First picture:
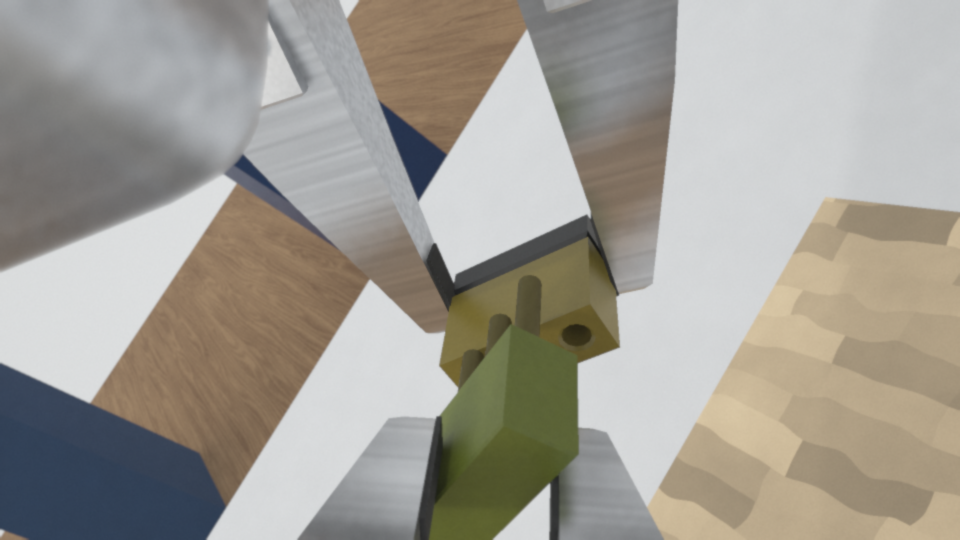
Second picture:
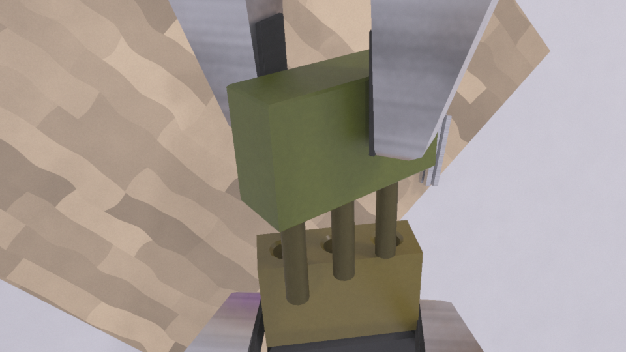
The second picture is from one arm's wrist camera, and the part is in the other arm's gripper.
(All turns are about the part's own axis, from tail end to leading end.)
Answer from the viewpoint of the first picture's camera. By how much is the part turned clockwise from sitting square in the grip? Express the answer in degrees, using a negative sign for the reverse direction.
28
